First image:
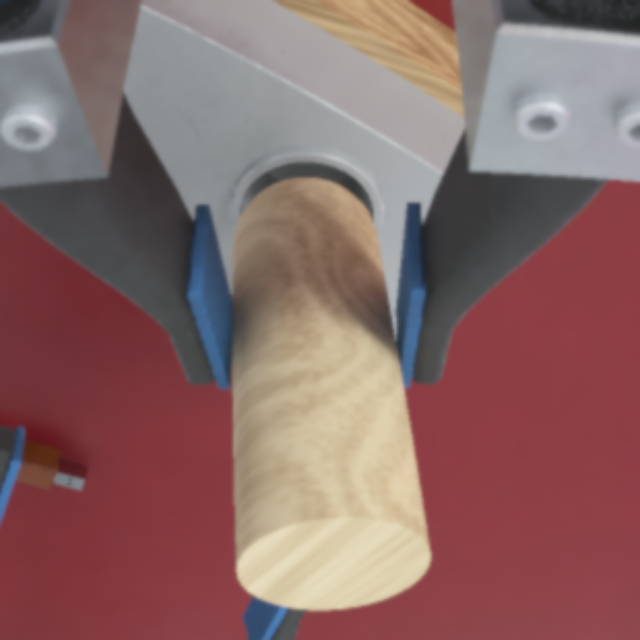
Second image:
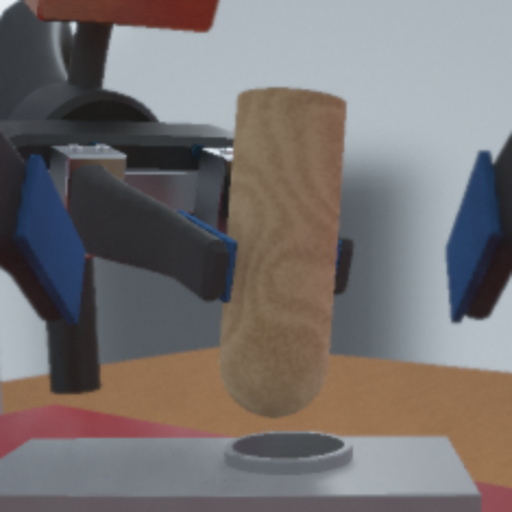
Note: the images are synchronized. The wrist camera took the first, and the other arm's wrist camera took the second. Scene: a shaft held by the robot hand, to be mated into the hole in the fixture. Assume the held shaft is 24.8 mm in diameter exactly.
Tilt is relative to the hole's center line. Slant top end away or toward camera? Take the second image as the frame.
toward
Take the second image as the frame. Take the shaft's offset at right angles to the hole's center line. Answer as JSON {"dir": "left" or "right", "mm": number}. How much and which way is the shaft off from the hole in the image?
{"dir": "left", "mm": 3.9}
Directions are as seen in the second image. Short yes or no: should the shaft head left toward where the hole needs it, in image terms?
No
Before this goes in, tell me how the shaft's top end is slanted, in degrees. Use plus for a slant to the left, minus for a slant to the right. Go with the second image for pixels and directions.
-5°
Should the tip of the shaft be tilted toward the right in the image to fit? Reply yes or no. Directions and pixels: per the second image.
yes
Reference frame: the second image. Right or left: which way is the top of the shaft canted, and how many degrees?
Right, 5 degrees
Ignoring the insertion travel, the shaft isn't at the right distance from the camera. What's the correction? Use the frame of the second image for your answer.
Bring it closer to the camera.
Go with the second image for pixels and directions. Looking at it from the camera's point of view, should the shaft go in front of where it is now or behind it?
front
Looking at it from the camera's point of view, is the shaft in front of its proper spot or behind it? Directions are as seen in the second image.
behind
